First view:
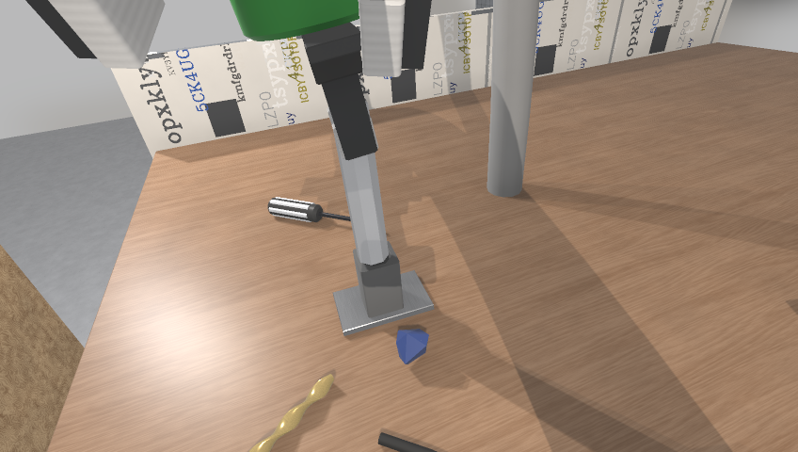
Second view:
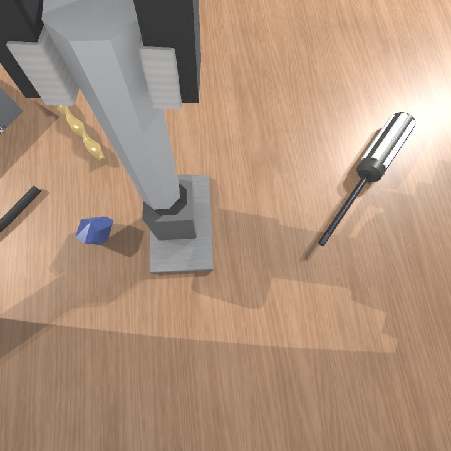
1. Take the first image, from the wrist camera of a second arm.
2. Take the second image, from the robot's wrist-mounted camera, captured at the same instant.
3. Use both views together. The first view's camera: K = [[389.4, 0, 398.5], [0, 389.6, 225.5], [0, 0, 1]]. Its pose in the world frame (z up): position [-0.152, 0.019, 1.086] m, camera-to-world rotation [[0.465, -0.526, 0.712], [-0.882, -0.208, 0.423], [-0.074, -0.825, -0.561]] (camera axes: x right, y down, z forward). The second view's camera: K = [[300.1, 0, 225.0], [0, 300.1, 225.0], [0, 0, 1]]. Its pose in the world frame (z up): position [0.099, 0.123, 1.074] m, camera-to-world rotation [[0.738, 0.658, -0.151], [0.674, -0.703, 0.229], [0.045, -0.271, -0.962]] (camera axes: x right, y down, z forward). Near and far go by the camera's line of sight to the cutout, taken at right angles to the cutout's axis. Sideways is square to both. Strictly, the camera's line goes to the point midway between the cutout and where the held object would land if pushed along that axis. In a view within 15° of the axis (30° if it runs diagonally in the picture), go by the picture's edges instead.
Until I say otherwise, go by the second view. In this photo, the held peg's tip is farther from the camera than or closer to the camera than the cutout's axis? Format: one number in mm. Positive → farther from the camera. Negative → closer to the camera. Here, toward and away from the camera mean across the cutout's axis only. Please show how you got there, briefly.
The second view: tip at x=160, y=191, cutout at x=167, y=197
The first view: tip at x=373, y=255, cutout at x=375, y=255
Let g be the gap along the axis, d the offset away from the second view's camera, and s the offset to the right in the second view
s ≈ -2.4 mm
In the second view it looks 4.5 mm out along the axis: 0.38 g + 0.92 d + 0.02 s = 4.5
In the first view it looks 0.8 mm out along the axis: 0.79 g - 0.31 d + 0.53 s = 0.8
Solving: g = 3.9 mm, d = 3.3 mm
Answer: 3.3
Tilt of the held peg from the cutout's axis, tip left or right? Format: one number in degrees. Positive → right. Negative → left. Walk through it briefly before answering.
Tip at x=160, y=191
50 mm back along its center line: x=143, y=145
If it were straight, that would be at x=141, y=146
The difference has a component of 2.3 px right
At about 2.39 px/mm, that's 2.3 / 2.39 = 1.0 mm
Its tail end leans asin(1.0 / 50) = 1° that way, so its tip points left
Answer: -1
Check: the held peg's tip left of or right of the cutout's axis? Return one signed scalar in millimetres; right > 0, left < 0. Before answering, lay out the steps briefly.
Tip at x=160, y=191, cutout at x=167, y=197
Gap along the axis ≈ 4.0 mm
Pushed straight in, it lands at x=162, y=194
Its miss has a component of 4.2 px left
Scale that way ≈ 1.7 px/mm
Offset = 4.2 / 1.7 = 2.5 mm
Answer: -2.5
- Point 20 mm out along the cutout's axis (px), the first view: x=372, y=234
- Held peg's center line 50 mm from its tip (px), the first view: x=363, y=195
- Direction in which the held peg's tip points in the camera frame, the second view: [-0.06, 0.29, 0.96]
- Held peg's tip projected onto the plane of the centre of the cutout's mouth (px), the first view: x=373, y=259
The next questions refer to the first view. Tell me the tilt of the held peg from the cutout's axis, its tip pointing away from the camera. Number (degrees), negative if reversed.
-1
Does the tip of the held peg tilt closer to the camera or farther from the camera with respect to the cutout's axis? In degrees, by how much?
Closer, 1°
